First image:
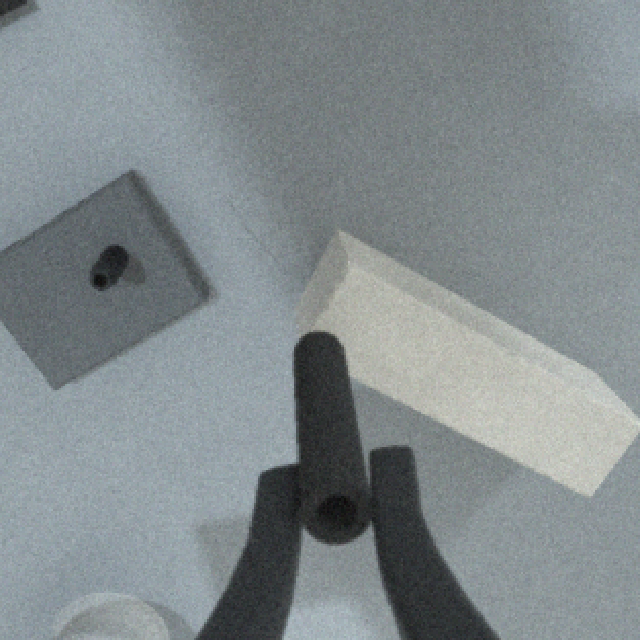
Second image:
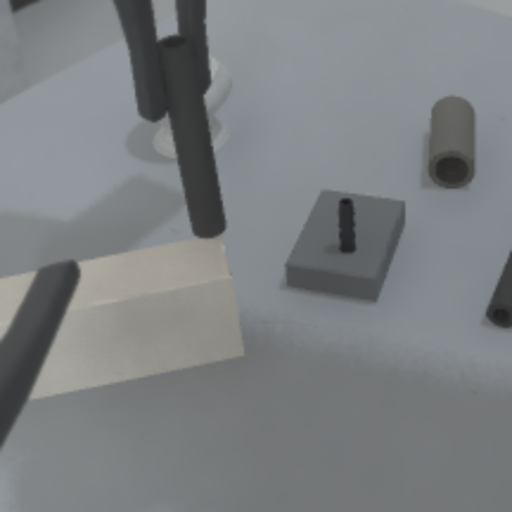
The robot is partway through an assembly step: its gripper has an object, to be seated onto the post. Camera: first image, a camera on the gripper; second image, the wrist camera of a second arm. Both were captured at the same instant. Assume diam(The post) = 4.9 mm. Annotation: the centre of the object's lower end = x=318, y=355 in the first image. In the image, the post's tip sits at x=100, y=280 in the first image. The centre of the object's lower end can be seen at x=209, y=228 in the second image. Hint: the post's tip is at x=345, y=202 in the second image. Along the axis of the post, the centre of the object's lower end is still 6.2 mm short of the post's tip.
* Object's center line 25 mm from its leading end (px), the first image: x=325, y=416
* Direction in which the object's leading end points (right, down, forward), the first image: [-0.06, -0.50, 0.86]
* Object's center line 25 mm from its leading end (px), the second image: x=193, y=146
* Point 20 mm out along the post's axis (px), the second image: x=343, y=141
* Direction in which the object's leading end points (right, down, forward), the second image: [0.08, 0.78, 0.62]
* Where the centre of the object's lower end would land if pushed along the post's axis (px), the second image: x=212, y=247
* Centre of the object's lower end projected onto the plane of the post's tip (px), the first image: x=317, y=343
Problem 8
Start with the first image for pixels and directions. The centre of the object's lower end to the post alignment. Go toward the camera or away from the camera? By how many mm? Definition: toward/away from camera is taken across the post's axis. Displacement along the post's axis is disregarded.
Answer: 2.4 mm toward
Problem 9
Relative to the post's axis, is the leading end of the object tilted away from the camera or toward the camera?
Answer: Toward
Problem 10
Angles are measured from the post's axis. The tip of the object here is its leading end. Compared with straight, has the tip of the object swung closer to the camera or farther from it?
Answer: closer
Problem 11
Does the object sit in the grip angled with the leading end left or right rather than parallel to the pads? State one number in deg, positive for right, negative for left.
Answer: -3.9
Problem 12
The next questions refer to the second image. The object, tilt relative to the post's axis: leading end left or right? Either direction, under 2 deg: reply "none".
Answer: none
